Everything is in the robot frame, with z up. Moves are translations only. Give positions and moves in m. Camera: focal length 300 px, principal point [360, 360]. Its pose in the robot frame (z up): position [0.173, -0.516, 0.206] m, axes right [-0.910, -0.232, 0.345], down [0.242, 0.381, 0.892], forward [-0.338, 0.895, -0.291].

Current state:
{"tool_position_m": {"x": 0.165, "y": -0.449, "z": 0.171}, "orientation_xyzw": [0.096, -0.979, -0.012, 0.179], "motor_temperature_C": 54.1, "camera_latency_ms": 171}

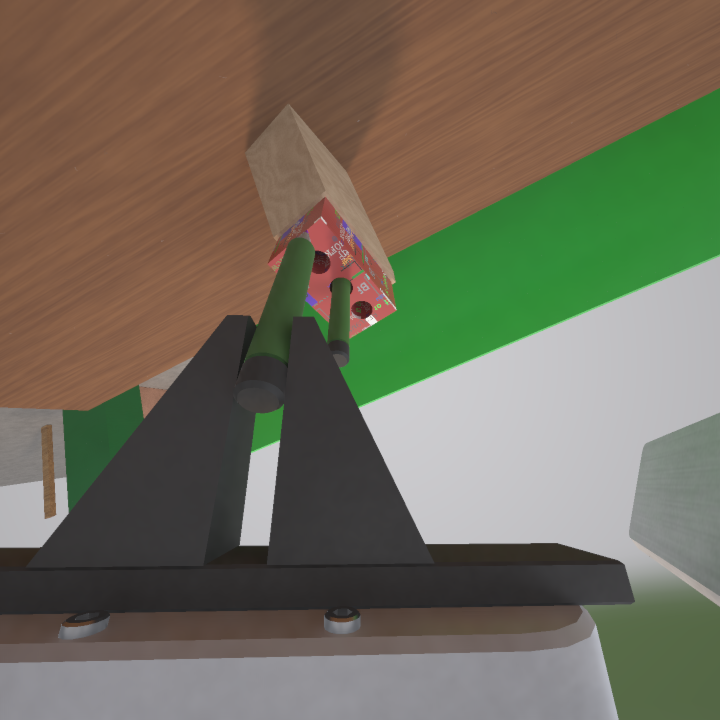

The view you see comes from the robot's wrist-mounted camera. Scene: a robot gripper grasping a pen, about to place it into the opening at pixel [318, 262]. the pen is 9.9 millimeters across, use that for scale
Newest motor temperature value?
54.1 C
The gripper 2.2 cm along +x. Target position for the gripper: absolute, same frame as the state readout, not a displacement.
{"x": 0.187, "y": -0.449, "z": 0.171}
